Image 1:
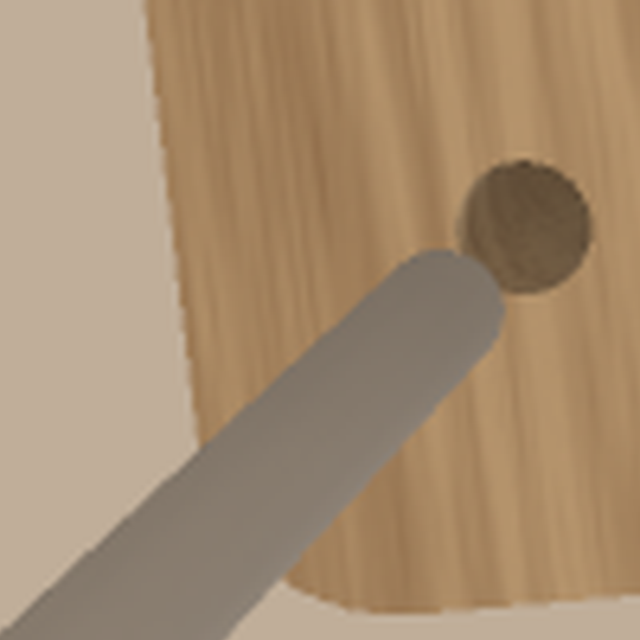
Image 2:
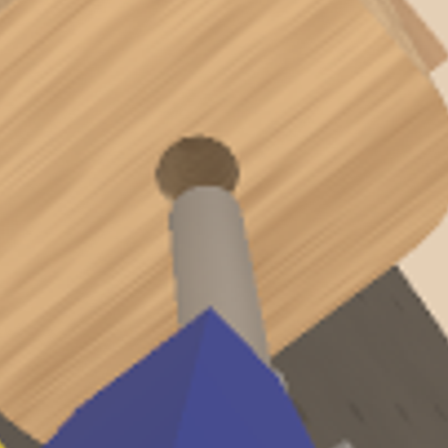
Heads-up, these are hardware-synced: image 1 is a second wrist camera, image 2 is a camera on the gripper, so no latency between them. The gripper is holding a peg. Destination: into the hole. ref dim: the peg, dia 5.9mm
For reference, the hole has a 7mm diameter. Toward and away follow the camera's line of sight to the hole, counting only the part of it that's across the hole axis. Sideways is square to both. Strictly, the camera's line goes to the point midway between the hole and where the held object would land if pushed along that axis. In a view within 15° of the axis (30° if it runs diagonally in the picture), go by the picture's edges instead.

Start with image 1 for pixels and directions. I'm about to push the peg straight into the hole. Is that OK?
Yes. It's lined up and straight, so guide it straight in.
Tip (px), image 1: (442, 309)
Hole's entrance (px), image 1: (523, 227)
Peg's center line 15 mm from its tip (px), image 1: (272, 480)
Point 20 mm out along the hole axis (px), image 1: (324, 425)
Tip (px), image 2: (205, 219)
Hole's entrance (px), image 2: (197, 174)
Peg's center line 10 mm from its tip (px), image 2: (213, 276)
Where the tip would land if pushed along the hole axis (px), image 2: (199, 174)
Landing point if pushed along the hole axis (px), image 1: (522, 230)
